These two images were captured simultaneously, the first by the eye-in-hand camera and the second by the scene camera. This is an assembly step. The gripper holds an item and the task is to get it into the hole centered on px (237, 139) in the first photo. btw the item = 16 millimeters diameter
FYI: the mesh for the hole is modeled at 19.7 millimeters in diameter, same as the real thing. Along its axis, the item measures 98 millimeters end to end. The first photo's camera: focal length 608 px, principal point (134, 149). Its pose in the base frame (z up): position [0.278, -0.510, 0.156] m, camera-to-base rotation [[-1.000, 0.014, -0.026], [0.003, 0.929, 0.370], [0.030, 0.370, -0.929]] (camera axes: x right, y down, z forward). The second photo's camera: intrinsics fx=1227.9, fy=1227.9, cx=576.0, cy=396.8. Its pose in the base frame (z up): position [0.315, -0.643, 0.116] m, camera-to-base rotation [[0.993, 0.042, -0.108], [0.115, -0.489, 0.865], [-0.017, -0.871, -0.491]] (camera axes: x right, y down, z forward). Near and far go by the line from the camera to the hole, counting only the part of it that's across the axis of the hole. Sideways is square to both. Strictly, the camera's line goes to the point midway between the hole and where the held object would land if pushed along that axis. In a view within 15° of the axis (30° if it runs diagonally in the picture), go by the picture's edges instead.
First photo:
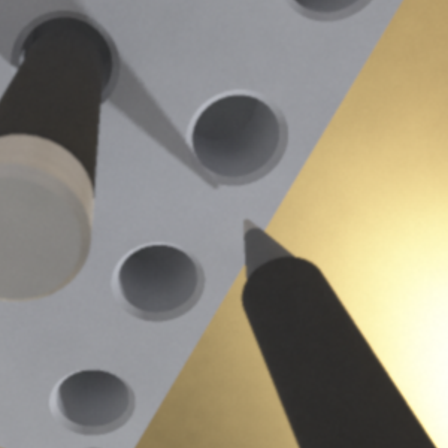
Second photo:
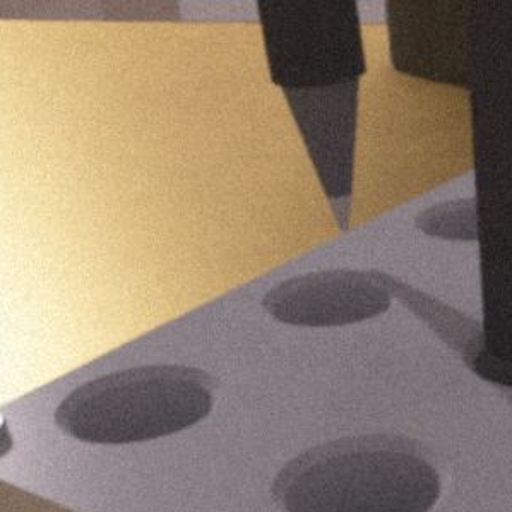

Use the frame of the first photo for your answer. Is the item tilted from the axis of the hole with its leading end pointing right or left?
Left

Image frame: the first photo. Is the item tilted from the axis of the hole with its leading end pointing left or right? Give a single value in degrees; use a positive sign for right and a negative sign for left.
-3

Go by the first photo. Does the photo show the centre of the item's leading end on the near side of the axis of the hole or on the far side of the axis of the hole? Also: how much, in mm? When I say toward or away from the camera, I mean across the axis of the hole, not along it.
Far side, 17.5 mm

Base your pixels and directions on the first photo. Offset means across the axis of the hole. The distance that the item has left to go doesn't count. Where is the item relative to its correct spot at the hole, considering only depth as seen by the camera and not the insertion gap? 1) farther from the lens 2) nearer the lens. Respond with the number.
1

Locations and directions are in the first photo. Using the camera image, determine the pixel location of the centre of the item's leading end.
(246, 222)

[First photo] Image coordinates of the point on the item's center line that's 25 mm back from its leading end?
(279, 285)

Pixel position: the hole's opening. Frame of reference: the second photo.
(331, 296)

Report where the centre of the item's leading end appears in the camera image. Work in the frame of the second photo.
(344, 230)

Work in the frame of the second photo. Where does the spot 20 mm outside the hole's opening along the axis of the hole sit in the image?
(317, 181)

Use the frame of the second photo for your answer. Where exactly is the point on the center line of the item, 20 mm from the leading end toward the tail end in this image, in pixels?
(326, 120)

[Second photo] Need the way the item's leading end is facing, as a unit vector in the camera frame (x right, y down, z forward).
[0.06, 0.87, 0.49]

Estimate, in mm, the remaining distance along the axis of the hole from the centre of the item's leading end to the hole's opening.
4.5 mm

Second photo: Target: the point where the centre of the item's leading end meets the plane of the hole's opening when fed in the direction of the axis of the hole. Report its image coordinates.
(347, 253)

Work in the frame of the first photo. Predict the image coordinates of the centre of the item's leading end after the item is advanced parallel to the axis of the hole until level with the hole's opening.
(242, 212)

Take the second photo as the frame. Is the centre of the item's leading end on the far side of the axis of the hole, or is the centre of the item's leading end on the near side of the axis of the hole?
Far side
